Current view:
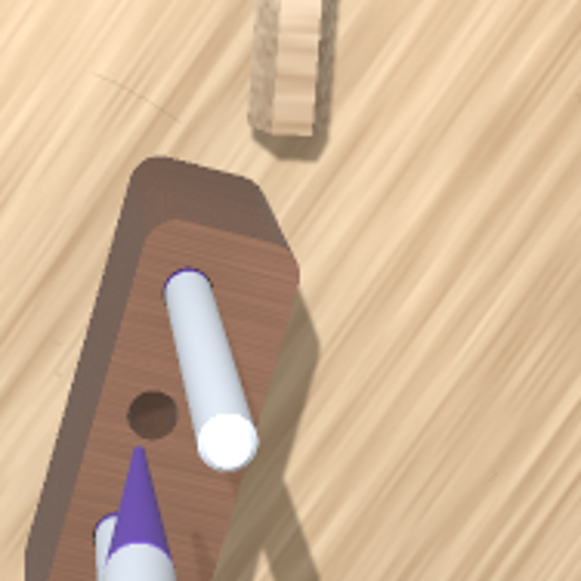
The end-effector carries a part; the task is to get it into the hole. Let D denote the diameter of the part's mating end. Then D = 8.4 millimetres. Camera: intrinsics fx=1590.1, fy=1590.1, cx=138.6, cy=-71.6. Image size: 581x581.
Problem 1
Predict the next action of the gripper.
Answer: Tilt the part's back end 2 degrees right and 7 degrees to the far side, pivoting on its leading end. Move the part 3 mm right and 20 mm to the far side. Then push it straight in.

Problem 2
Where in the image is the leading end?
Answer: (139, 451)

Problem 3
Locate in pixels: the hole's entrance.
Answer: (152, 415)

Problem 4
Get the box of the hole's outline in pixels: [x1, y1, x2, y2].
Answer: [127, 390, 178, 439]

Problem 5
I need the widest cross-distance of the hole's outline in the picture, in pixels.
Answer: 51 px

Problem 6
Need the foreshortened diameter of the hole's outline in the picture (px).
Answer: 48 px

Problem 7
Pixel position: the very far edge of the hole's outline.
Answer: (156, 439)

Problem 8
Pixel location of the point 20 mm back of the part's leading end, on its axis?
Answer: (139, 501)

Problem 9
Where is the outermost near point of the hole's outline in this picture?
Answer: (149, 391)

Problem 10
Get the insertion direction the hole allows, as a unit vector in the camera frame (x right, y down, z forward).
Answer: [-0.06, -0.11, 0.99]

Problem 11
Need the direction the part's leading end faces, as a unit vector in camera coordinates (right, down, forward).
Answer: [0.00, 0.00, 1.00]

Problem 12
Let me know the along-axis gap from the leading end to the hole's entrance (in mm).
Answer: 58 mm

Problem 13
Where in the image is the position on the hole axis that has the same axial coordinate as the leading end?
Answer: (178, 576)

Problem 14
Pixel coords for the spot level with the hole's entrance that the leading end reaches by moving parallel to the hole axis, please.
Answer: (120, 313)
